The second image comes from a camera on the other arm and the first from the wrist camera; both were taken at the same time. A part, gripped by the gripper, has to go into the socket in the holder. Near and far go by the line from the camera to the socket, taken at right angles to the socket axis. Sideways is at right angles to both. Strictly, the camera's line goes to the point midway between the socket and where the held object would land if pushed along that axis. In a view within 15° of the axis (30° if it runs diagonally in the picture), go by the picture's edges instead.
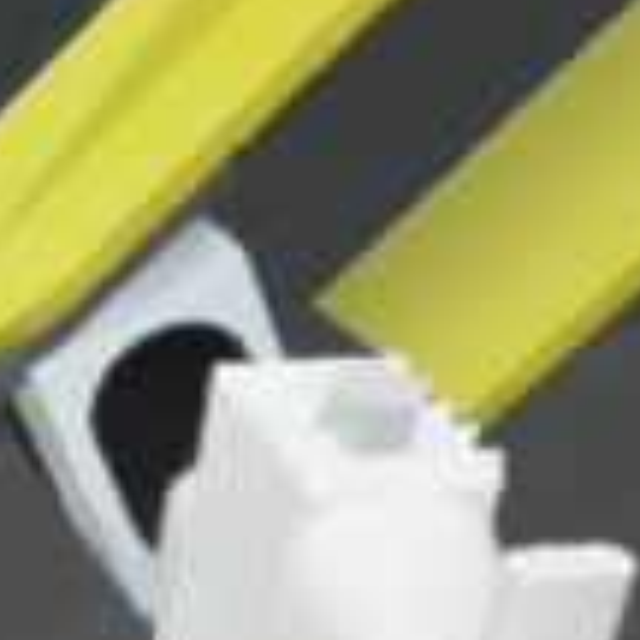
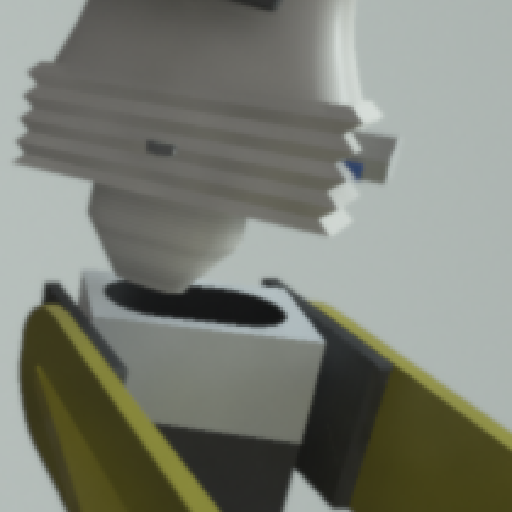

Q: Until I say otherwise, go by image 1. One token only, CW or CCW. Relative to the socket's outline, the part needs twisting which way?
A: CCW
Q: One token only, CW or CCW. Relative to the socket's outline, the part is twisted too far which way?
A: CW
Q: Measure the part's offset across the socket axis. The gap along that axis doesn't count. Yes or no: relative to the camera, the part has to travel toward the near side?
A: Yes
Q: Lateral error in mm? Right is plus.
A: -3.3 mm
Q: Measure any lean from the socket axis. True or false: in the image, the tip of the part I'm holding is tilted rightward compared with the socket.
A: True
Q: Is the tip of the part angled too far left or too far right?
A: Too far right
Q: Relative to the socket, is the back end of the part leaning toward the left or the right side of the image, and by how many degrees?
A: Toward the left side, 3 degrees
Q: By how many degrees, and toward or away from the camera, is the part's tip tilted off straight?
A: 5 degrees, away from the camera.
